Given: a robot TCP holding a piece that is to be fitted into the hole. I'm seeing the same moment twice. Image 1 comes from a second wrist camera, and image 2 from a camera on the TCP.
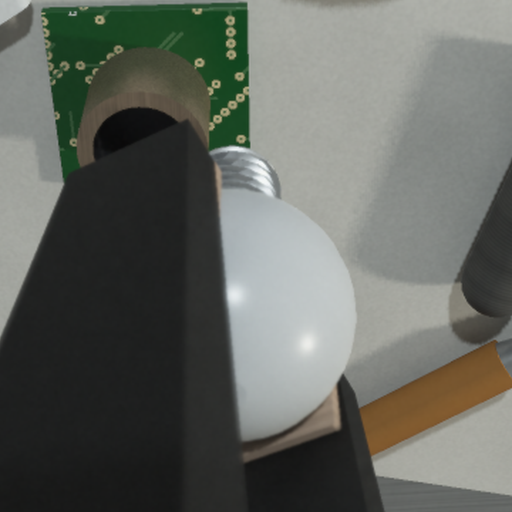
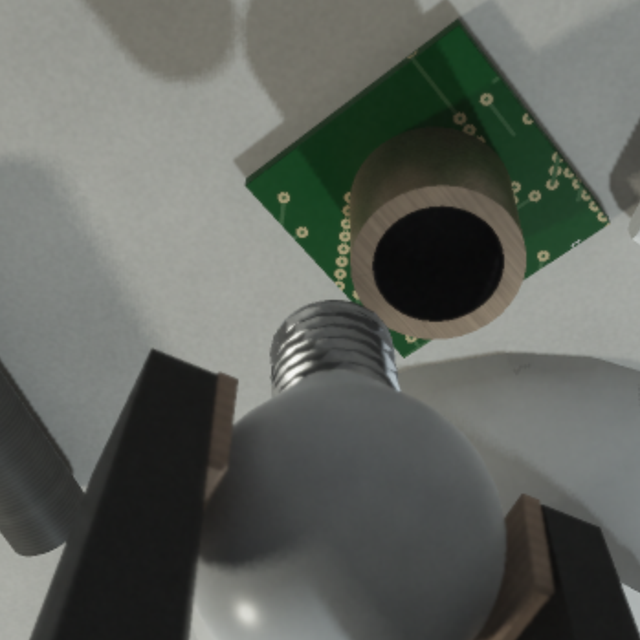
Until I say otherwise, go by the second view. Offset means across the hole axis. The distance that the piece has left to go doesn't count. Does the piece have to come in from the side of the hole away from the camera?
Yes
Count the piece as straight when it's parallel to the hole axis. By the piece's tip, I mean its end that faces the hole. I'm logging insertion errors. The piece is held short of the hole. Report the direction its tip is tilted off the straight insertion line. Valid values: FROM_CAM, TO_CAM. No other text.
TO_CAM
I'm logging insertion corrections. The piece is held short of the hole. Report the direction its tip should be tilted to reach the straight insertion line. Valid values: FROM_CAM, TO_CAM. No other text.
FROM_CAM
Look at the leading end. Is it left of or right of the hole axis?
left
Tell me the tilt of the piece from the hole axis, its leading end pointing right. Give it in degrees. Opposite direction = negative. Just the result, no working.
-2
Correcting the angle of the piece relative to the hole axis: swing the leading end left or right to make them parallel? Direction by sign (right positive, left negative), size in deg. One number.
2
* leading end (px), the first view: [232, 186]
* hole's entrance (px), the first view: [142, 151]
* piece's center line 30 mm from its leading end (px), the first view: [229, 306]
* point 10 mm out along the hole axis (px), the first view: [137, 187]
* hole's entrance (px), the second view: [438, 265]
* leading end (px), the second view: [332, 349]
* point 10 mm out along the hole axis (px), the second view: [443, 312]
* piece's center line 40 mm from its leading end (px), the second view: [347, 605]
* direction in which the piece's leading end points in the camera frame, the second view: [-0.03, -0.64, 0.77]
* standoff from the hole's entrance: 6.8 mm
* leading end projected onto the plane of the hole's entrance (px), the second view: [332, 316]
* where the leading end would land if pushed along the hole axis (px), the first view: [233, 162]
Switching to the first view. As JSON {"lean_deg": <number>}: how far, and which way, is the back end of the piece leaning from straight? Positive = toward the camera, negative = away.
{"lean_deg": 3}
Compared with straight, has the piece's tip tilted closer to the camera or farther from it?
Farther from the camera.
